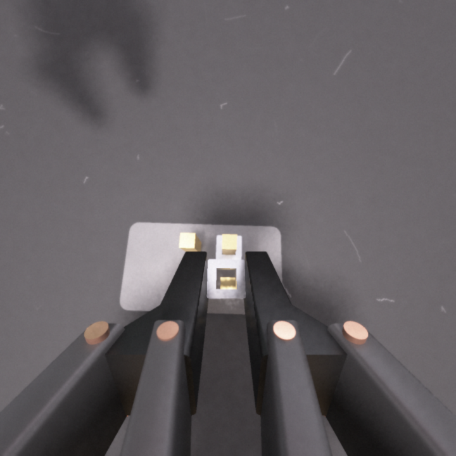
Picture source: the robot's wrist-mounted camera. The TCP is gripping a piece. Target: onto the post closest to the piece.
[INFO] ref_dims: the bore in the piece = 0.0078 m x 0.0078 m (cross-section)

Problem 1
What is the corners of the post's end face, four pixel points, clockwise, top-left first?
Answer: x=220, y=277, x=236, y=277, x=235, y=293, x=220, y=293
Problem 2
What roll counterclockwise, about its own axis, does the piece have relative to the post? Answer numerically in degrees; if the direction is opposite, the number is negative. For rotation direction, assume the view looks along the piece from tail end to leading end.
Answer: 2
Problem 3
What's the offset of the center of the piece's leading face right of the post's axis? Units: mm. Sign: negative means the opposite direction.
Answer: -1
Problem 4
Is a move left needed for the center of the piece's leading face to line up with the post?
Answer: no
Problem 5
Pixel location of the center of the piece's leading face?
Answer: x=225, y=279
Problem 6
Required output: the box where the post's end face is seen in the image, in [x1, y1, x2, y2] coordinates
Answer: [220, 277, 236, 293]
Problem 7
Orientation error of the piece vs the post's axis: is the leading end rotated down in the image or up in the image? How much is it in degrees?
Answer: down, 6 degrees
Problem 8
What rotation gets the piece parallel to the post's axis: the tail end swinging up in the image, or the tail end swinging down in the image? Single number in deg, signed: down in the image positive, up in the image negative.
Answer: 6
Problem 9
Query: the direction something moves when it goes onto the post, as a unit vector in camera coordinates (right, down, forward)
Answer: [0.00, 0.23, 0.97]
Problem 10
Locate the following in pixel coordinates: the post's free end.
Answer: x=228, y=285
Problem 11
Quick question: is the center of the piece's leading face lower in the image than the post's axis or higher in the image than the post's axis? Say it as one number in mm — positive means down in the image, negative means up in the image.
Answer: -3
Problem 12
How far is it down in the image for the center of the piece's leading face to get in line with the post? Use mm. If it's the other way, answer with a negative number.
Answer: 3
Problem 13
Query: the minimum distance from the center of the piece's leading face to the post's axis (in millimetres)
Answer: 3 mm
